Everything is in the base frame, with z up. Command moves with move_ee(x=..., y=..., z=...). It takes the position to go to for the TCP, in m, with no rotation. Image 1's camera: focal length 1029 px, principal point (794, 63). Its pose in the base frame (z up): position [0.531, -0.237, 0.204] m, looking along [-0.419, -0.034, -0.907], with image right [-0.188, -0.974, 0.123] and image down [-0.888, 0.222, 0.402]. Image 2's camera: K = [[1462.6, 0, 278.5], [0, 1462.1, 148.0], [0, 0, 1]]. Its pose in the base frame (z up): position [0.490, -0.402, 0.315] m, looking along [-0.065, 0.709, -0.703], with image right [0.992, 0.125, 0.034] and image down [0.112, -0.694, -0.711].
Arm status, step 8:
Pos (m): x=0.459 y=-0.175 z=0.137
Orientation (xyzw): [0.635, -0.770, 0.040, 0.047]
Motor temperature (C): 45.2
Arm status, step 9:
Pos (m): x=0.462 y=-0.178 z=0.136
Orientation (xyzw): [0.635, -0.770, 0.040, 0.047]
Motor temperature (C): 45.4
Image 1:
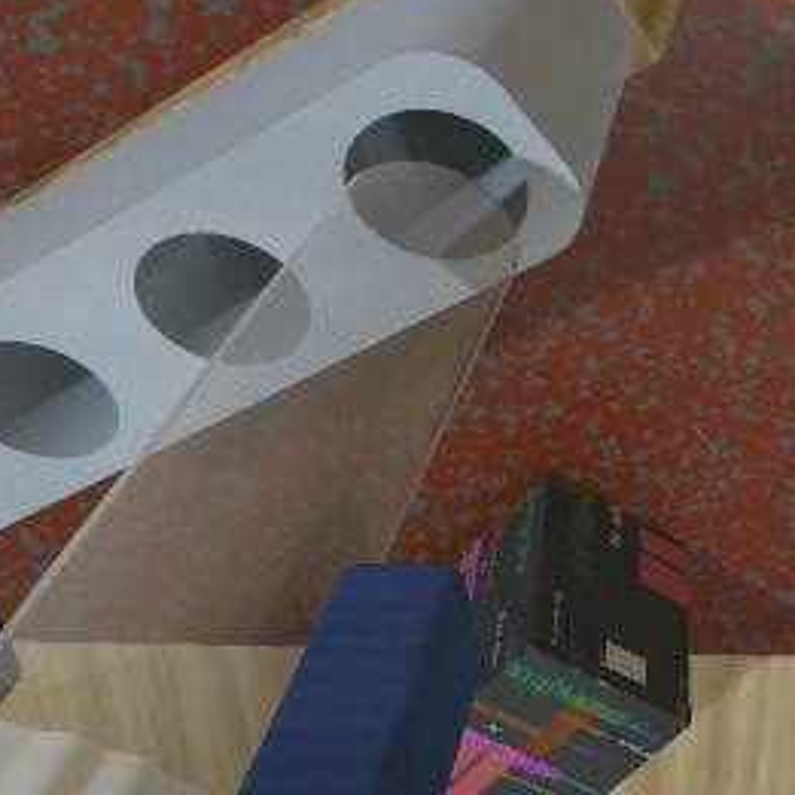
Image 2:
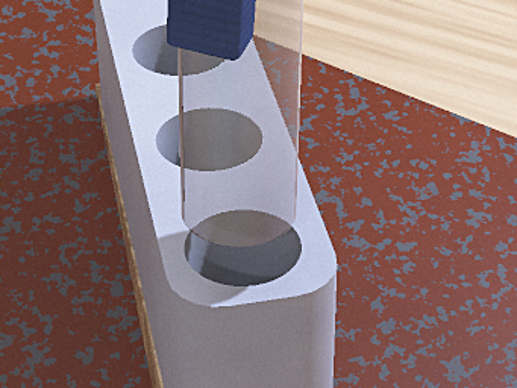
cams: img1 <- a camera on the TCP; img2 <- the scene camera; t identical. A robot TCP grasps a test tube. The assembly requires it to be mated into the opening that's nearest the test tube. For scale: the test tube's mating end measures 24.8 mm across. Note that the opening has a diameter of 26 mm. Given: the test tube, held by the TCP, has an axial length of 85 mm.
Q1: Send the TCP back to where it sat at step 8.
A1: move_ee(x=0.459, y=-0.175, z=0.137)
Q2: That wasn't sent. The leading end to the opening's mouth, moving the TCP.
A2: move_ee(x=0.463, y=-0.177, z=0.125)
